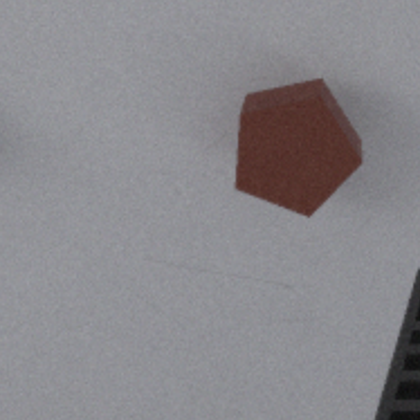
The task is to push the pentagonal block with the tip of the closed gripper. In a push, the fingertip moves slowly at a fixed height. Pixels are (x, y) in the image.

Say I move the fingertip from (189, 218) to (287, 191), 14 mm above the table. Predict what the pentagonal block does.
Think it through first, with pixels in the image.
In the image, it goes mostly right.
The center of mass is at (295, 145). Projected to the push's height, it's at (294, 149).
The push's line passes below the center of mass.
Pushing right, below the center of mass, turns it counterclockwise.
Answer: It slides, and turns counterclockwise by about 20° (seen from above).
